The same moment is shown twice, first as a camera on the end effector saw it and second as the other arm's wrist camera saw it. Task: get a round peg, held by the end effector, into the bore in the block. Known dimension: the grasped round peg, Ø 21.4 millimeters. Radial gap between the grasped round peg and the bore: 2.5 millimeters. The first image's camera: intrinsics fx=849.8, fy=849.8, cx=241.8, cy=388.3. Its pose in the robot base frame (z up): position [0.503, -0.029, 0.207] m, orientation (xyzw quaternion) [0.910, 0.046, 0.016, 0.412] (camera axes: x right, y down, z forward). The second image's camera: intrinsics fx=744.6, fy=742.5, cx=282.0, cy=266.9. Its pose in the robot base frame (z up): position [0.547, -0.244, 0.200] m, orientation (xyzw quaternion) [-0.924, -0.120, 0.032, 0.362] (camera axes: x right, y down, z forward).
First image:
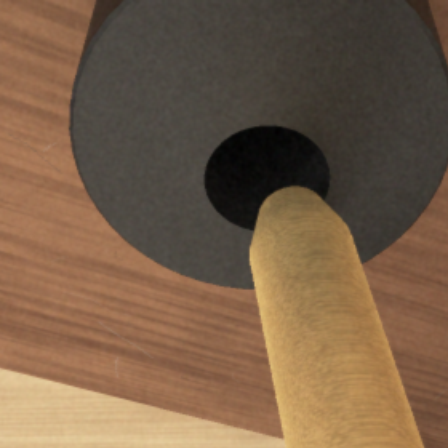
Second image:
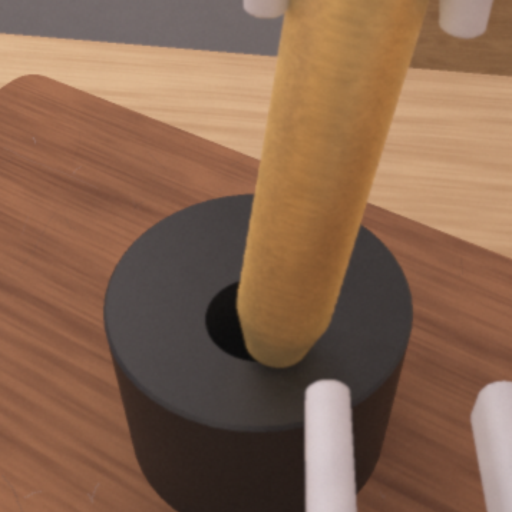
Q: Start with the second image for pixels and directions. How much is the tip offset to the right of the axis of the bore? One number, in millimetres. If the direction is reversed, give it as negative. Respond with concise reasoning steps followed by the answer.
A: Tip at (276, 342), bore at (258, 317)
Gap along the axis ≈ 1.4 mm
Pushed straight in, it lands at (276, 346)
Its miss has a component of 17.6 px to the right
Scale that way ≈ 4.14 px/mm
Offset = 17.6 / 4.14 = 4.3 mm
Answer: 4.3
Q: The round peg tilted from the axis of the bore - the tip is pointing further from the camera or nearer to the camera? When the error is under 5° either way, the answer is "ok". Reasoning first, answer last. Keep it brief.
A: If it were straight, the round peg would be seen about 37° from end-on
It's seen about 39° from end-on
Its rear end leans 39 - 37 = 2° further from the camera, so its tip points nearer to the camera
Answer: ok
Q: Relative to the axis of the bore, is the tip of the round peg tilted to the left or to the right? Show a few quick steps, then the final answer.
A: Tip at (276, 342)
50 mm back along its center line: (314, 178)
If it were straight, that would be at (281, 181)
The difference has a component of 33.5 px to the right
At about 5.32 px/mm, that's 33.5 / 5.32 = 6.3 mm
Its rear end leans asin(6.3 / 50) = 7° that way, so its tip points to the left
Answer: left
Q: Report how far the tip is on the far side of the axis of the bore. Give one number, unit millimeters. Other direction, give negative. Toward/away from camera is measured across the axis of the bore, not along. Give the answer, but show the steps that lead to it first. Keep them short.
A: The second image: tip at (276, 342), bore at (258, 317)
The first image: tip at (291, 215), bore at (267, 181)
Let g be the gap along the axis, d the offset away from the second image's camera, and s the offset to the right in the second image
s ≈ 4.3 mm
In the second image it looks -5.8 mm out along the axis: 0.63 g + 0.78 d - 0.01 s = -5.8
In the first image it looks 7.3 mm out along the axis: 0.57 g - 0.81 d - 0.09 s = 7.3
Solving: g = 1.4 mm, d = -8.5 mm
Answer: -8.5
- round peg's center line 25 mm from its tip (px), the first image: (311, 288)
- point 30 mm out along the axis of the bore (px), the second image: (259, 230)
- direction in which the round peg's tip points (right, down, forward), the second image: [-0.15, 0.69, 0.70]
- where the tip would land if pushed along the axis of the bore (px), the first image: (291, 211)
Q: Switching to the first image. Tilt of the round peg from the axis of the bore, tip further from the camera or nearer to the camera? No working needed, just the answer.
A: further
